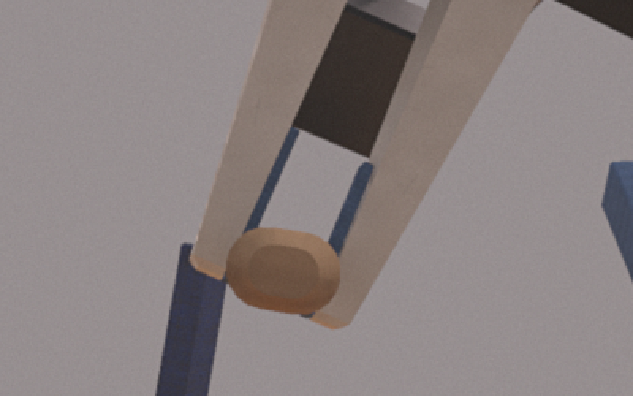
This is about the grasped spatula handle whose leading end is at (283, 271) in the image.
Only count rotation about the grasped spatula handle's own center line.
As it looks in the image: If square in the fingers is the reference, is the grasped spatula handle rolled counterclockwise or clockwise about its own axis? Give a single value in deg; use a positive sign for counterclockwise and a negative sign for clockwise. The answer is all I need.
15
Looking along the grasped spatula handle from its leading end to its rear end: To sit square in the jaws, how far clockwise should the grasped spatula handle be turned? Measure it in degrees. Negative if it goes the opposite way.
15
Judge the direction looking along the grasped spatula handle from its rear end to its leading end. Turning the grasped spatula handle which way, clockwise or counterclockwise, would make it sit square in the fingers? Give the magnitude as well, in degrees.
15° counterclockwise
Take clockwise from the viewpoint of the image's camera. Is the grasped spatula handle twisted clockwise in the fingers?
no
